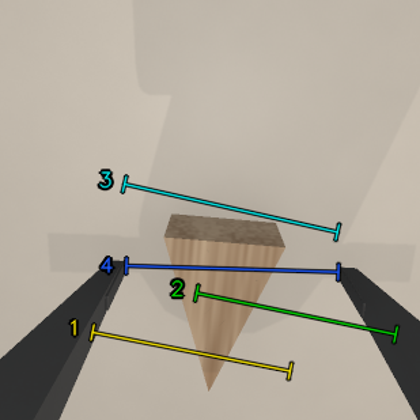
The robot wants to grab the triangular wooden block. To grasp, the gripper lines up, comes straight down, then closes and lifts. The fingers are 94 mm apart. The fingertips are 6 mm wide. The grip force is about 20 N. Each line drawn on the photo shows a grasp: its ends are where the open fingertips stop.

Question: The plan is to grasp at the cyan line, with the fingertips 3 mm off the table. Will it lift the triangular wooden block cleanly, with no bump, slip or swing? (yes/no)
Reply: no
